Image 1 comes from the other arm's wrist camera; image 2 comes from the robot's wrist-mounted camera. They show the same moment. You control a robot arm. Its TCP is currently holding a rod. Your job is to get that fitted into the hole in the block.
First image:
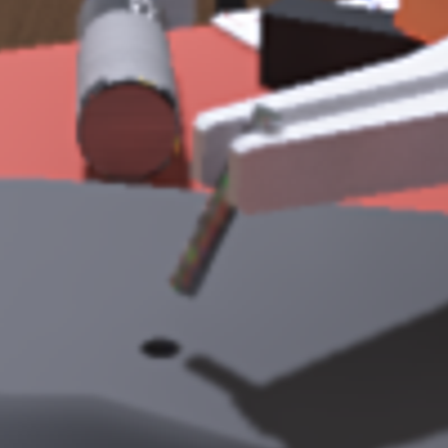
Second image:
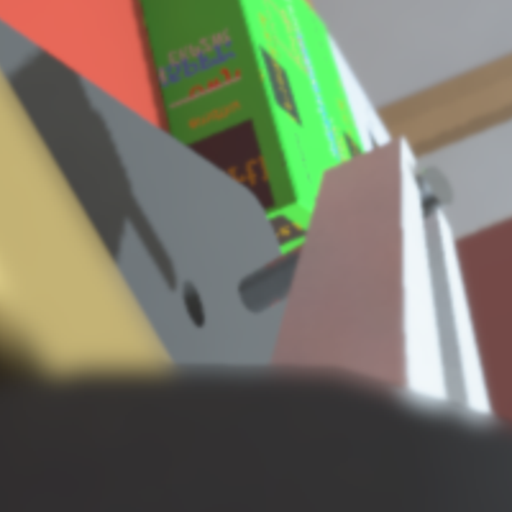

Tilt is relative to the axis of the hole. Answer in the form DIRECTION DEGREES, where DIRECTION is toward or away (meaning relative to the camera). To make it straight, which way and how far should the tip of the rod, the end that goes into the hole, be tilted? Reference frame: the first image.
toward 4.0

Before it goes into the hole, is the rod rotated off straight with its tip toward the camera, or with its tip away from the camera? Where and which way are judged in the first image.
It's rotated with its tip away from the camera.

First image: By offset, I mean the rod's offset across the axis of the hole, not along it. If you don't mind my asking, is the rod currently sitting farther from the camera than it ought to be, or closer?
farther

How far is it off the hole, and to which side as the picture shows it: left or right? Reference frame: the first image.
2.8 mm to the right

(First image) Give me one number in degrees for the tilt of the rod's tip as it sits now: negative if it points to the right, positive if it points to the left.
+23.2°

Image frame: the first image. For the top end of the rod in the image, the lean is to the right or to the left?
right
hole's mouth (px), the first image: (160, 348)
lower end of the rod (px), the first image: (183, 287)
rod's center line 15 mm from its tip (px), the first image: (231, 188)
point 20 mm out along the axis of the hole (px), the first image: (163, 199)
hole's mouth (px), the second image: (193, 303)
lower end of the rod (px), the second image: (252, 294)
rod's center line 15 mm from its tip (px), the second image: (354, 235)
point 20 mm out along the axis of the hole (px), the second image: (359, 235)
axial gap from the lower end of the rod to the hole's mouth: 7.5 mm
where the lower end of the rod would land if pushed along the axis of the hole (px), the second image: (189, 320)
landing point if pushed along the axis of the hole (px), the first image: (182, 342)
